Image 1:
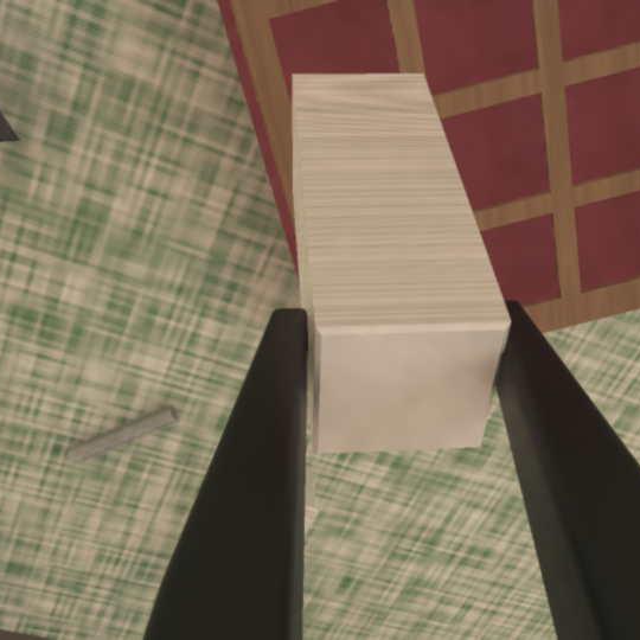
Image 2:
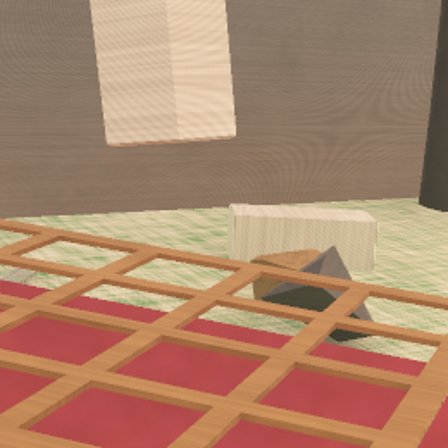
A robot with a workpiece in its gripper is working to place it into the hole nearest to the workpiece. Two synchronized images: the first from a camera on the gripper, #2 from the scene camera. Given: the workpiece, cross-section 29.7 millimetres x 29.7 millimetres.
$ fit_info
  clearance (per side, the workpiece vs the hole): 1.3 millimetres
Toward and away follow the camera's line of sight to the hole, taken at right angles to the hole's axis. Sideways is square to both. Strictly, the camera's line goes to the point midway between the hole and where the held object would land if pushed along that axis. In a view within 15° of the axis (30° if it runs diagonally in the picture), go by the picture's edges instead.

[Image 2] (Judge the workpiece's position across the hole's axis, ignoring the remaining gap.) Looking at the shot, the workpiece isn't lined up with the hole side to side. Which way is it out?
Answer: Left

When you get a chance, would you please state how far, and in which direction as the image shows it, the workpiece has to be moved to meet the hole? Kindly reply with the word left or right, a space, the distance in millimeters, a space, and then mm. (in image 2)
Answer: right 4 mm

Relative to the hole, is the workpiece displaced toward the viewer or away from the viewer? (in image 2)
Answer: Away from the viewer

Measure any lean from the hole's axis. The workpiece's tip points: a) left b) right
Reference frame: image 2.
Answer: b

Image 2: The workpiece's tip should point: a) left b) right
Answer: a

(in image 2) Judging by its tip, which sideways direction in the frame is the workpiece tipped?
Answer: Right

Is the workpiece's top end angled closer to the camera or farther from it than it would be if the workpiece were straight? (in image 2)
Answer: It's angled farther from the camera.

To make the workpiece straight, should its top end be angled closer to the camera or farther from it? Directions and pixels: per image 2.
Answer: It should be angled closer to the camera.

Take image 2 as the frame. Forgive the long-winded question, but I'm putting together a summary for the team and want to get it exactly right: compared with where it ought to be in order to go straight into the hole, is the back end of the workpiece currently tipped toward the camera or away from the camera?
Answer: Away
